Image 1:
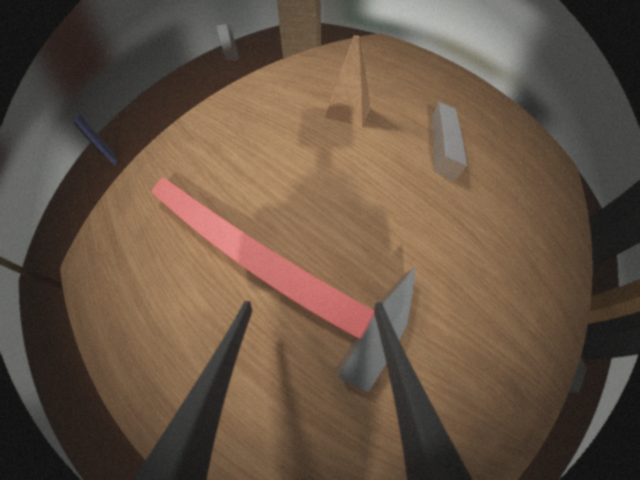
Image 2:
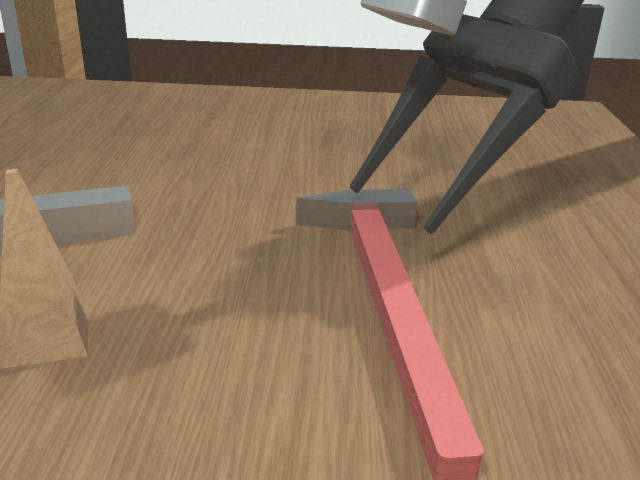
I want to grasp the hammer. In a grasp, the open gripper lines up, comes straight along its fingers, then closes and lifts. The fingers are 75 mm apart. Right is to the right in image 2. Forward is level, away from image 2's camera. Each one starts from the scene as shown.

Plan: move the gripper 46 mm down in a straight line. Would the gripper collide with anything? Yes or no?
Yes

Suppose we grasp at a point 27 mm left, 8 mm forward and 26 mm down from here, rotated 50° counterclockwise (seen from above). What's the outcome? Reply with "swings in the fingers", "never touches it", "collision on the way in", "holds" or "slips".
holds

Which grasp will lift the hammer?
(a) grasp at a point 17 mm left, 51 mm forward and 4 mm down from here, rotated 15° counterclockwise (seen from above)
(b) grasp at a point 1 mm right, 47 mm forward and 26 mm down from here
(b)
